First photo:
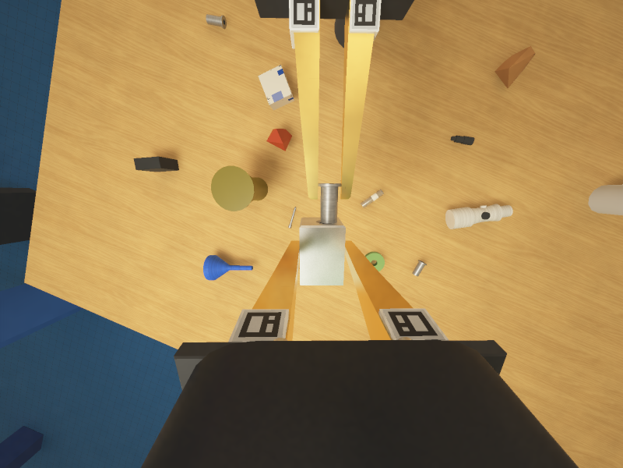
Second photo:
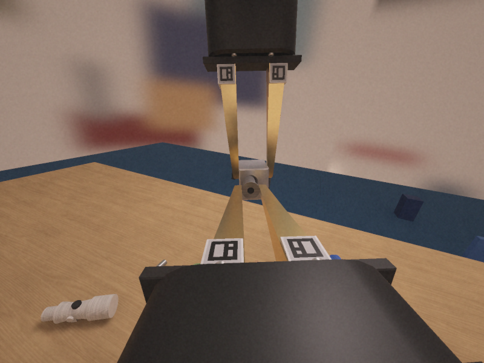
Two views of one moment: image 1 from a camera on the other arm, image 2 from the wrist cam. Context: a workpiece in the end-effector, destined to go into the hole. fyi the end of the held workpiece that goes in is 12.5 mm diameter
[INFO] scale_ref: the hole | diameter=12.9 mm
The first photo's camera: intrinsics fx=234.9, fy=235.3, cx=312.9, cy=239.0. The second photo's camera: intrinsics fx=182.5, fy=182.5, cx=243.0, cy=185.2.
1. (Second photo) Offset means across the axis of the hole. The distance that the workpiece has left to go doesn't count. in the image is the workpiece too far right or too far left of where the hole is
too far left
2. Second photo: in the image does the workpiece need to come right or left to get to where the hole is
right
